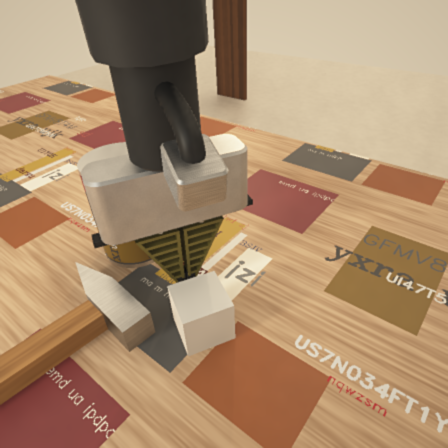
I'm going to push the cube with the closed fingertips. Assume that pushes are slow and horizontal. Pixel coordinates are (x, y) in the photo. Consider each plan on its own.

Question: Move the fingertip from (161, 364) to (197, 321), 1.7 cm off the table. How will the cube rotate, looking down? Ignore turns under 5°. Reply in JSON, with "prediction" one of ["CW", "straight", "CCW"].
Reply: {"prediction": "CCW"}

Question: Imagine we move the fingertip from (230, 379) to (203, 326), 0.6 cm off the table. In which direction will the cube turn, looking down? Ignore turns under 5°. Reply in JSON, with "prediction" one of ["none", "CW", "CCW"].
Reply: {"prediction": "none"}

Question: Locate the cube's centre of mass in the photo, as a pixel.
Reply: (201, 312)

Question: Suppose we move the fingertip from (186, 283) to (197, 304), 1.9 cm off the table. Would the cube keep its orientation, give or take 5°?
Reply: Yes

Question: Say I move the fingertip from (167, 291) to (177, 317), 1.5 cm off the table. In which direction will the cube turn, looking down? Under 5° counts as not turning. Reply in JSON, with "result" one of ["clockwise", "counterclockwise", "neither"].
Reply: {"result": "counterclockwise"}
